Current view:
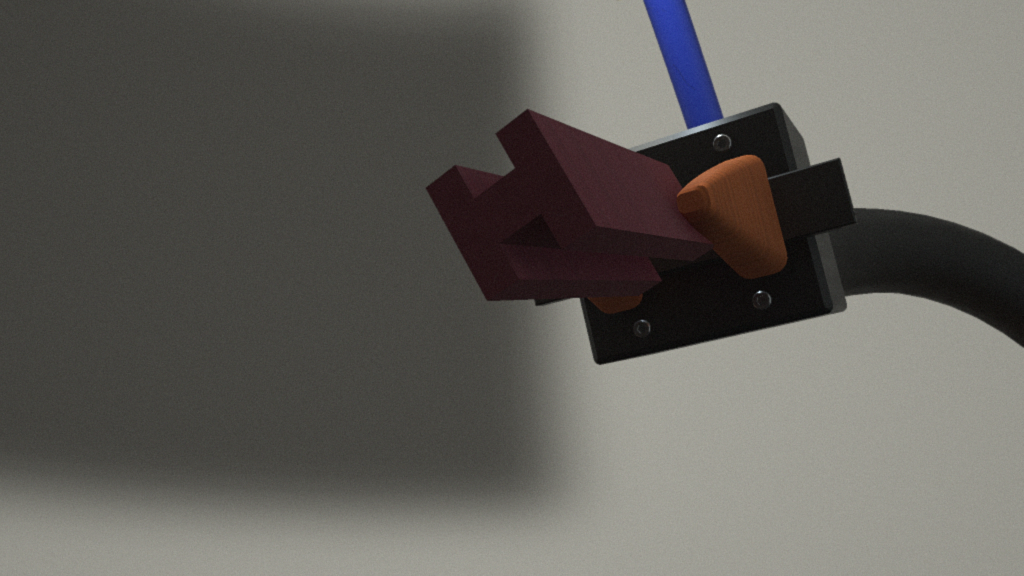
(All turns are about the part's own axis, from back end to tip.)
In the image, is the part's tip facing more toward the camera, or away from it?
toward

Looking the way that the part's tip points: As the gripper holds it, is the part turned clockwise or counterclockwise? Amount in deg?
18 deg clockwise
